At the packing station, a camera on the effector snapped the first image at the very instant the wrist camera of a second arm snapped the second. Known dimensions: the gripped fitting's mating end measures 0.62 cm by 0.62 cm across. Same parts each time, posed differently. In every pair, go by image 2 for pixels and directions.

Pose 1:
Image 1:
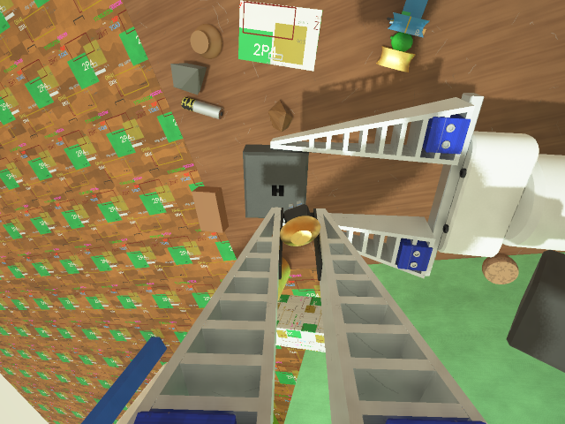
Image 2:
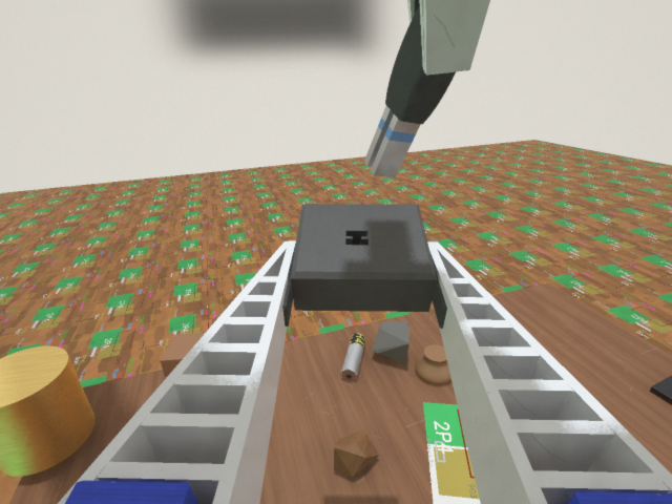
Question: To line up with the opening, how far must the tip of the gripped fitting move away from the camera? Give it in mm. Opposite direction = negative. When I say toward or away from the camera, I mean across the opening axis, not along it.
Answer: 9.8
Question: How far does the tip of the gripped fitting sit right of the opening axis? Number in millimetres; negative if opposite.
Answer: 5.2
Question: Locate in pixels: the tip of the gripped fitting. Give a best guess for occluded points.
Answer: (379, 169)
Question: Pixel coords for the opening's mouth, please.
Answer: (356, 237)

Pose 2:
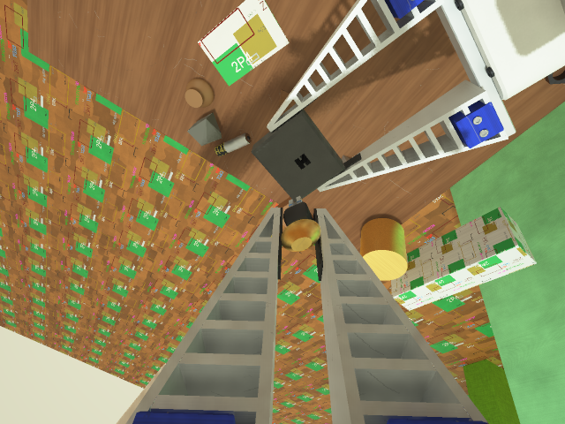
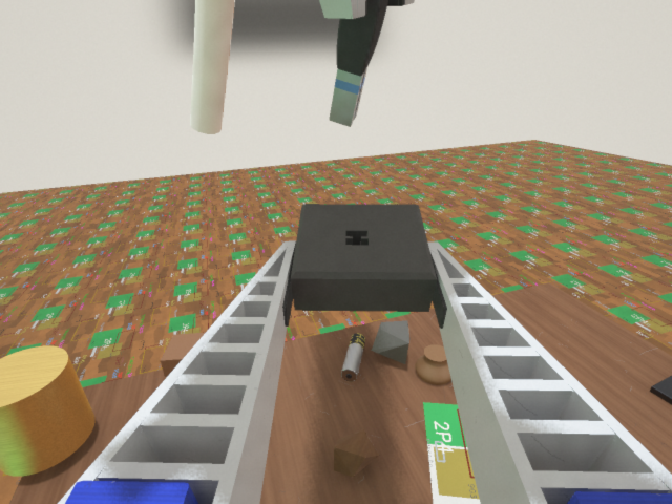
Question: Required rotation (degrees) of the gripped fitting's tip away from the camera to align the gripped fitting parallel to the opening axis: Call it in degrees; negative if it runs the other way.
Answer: -8.4
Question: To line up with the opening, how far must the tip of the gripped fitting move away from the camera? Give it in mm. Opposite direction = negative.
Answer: -8.9
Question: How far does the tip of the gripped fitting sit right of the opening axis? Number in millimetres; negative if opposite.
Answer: -4.8
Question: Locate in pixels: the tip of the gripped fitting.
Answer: (342, 118)
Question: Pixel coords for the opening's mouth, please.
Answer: (356, 237)

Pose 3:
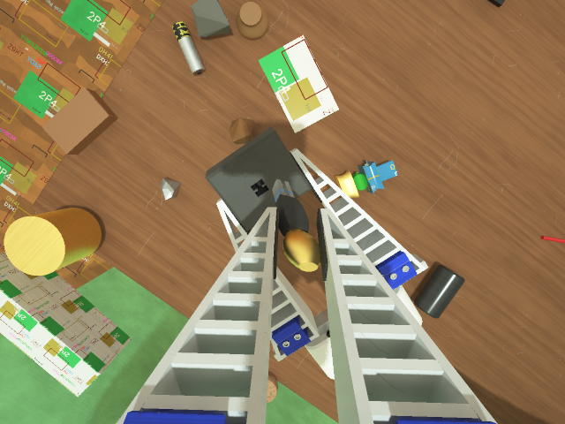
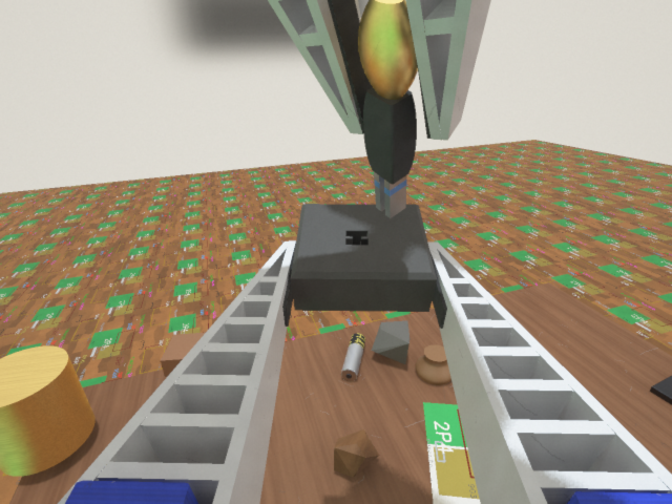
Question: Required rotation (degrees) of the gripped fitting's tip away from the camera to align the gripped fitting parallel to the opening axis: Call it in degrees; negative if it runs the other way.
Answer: -12.5
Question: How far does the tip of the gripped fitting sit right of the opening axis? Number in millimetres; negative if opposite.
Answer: 9.7
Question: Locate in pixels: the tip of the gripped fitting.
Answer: (390, 208)
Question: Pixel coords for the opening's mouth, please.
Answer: (356, 237)

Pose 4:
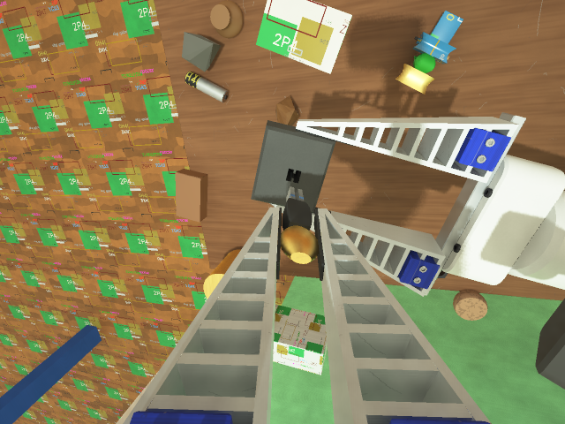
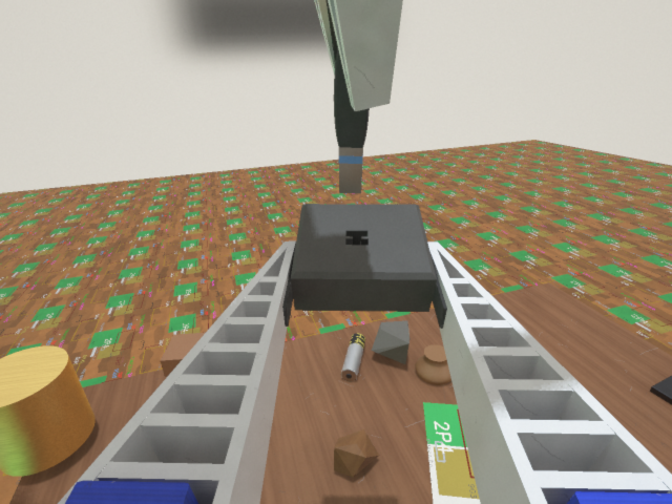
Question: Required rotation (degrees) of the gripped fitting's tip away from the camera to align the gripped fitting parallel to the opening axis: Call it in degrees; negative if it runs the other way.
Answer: -1.0
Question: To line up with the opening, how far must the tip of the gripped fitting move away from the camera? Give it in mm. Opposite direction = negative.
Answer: 0.5
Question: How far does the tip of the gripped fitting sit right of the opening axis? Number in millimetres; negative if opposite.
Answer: -2.3
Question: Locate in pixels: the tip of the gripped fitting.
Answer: (350, 187)
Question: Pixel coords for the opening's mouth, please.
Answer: (356, 237)

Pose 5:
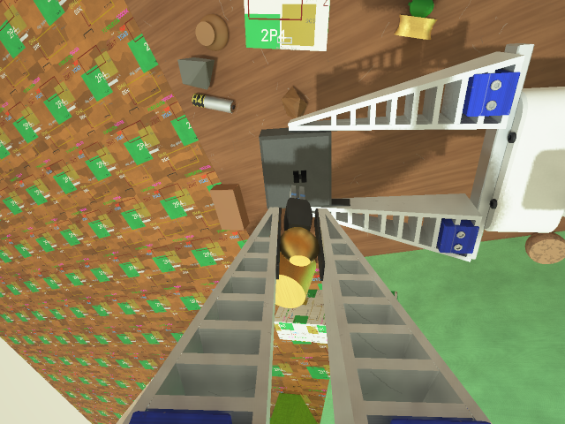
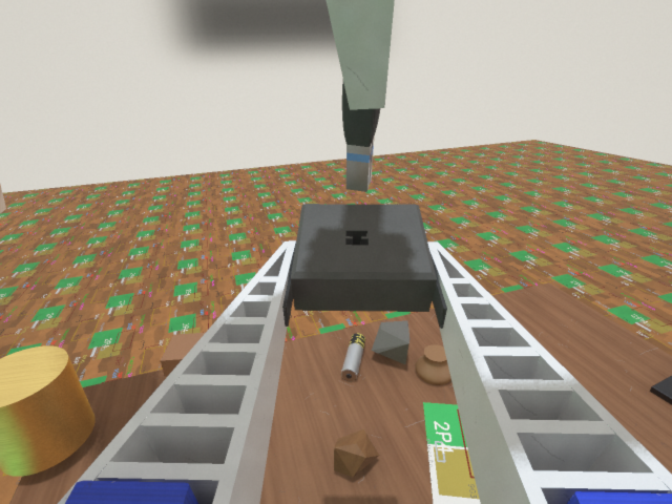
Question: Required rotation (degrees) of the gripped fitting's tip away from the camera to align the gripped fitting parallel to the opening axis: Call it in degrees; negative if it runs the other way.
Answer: -1.0
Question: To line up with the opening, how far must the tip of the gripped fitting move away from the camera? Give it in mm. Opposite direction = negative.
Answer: -2.0
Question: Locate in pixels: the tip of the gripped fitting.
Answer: (358, 185)
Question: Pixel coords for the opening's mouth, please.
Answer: (356, 237)
